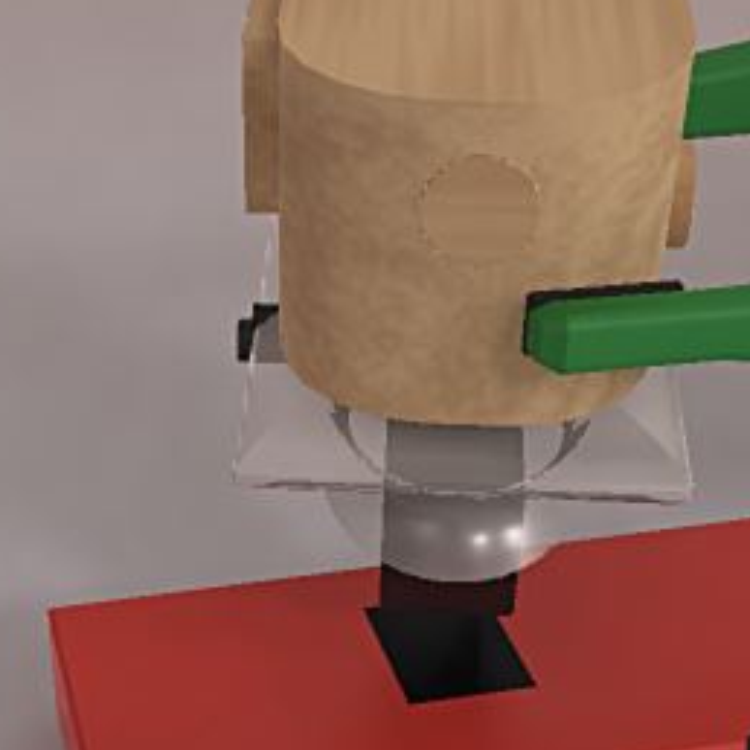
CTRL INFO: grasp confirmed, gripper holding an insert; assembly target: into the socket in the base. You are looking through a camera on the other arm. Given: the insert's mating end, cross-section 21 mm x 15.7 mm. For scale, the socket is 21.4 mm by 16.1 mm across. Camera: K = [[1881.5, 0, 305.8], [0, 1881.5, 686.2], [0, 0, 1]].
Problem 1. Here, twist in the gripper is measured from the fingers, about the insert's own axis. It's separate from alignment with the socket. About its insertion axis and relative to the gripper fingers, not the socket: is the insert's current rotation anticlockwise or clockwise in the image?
clockwise
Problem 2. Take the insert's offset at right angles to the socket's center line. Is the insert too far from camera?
Yes
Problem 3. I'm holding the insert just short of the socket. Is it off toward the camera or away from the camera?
It's off away from the camera.
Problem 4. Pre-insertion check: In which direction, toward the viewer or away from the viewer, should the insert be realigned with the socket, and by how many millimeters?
Toward the viewer, 2 mm
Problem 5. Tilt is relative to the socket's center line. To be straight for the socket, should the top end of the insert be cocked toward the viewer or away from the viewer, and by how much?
Away from the viewer, 6°
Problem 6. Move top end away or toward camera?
away
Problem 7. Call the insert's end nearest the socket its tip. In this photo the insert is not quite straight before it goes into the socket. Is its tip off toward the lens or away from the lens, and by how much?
Away from the lens, 6°
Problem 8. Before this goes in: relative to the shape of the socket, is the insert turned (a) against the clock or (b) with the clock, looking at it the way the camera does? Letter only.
b
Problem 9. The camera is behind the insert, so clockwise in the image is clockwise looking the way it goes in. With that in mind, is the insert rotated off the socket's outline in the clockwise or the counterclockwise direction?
It's rotated off in the clockwise direction.
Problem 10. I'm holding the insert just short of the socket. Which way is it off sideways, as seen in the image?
Left.
